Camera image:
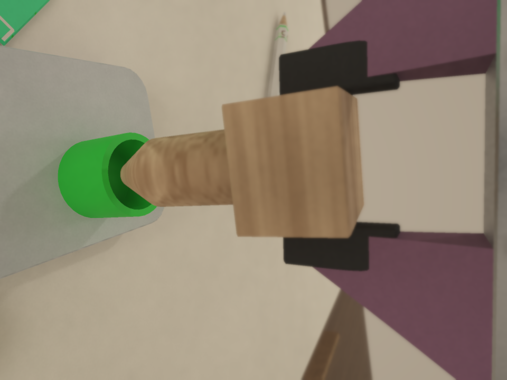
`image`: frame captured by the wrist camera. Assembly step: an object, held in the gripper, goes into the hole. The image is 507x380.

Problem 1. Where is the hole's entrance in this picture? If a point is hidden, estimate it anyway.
(137, 174)
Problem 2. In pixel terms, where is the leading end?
(128, 175)
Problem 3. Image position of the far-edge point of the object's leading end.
(135, 174)
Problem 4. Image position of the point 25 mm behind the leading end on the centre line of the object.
(196, 169)
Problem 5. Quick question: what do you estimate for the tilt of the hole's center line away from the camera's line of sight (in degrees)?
44
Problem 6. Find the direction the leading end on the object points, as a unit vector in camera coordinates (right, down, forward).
[-0.92, 0.04, 0.39]
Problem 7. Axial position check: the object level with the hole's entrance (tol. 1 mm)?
Yes
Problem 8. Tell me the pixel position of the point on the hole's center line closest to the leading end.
(138, 174)
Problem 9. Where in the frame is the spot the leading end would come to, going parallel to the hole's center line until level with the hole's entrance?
(127, 175)
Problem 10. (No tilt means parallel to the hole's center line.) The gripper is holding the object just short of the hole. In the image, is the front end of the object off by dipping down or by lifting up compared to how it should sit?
up
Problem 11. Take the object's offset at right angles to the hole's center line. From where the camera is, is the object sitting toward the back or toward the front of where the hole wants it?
front
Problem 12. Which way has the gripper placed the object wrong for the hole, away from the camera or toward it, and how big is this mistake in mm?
Toward the camera, 4.2 mm.
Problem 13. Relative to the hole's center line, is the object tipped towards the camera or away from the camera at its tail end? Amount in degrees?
4 degrees away
